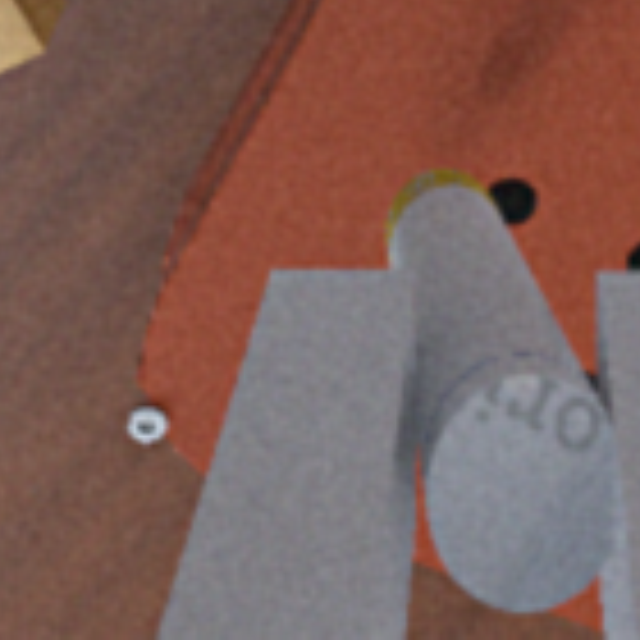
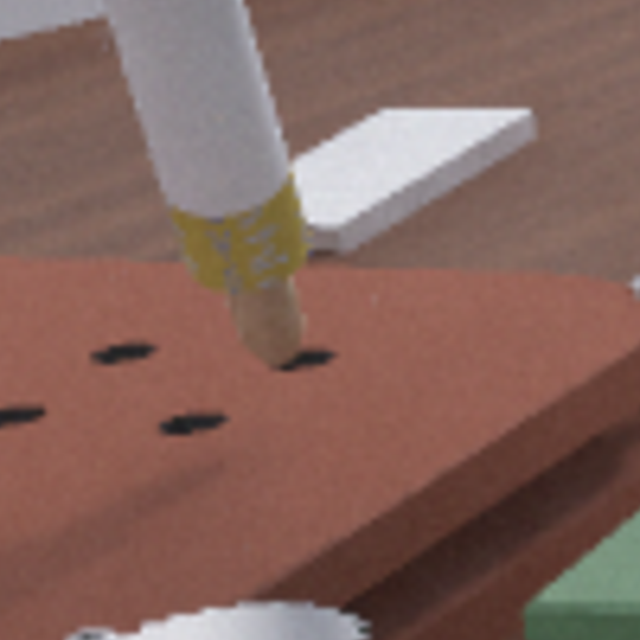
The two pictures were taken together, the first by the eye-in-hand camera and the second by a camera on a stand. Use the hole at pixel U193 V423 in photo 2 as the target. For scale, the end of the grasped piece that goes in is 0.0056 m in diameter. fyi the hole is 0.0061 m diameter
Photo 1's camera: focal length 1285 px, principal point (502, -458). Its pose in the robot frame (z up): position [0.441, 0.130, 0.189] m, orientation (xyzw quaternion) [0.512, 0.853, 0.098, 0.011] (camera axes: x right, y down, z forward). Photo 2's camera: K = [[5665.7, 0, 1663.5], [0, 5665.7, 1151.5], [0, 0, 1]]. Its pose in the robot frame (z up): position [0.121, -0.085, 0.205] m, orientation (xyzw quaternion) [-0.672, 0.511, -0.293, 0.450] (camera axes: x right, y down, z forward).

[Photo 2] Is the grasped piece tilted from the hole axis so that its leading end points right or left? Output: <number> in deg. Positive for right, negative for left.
5

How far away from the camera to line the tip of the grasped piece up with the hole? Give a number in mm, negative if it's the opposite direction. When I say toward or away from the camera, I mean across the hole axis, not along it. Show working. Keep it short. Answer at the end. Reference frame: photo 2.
Photo 2: leading end at (278, 352), hole at (193, 423)
Photo 1: leading end at (433, 202), hole at (510, 202)
Let g be the gap along the axis, d the offset away from photo 2's camera, and s the offset to the right in photo 2
s ≈ 7.9 mm
In photo 2 it looks 4.8 mm out along the axis: 0.96 g + 0.28 d = 4.8
In photo 1 it looks -1.1 mm out along the axis: 0.61 g + 0.79 d - 0.02 s = -1.1
Solving: g = 6.9 mm, d = -6.5 mm
Answer: 6.5

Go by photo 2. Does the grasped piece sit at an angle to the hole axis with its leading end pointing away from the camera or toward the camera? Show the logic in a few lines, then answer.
If it were straight, the grasped piece would be seen about 74° from end-on
It's seen about 49° from end-on
Its tail end leans 74 - 49 = 25° toward the camera, so its leading end points away from the camera
Answer: away
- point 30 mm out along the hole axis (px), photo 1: (541, 441)
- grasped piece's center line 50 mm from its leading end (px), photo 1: (487, 368)
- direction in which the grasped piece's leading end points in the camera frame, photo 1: [-0.12, 0.28, 0.95]
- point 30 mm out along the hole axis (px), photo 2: (128, 76)
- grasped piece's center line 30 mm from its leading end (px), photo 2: (195, 75)
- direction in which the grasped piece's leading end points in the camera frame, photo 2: [0.03, 0.62, 0.78]
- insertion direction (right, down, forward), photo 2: [0.07, 0.90, 0.42]
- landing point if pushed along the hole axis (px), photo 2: (292, 431)
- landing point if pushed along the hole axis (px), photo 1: (431, 158)

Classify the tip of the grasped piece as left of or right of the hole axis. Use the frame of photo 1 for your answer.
left
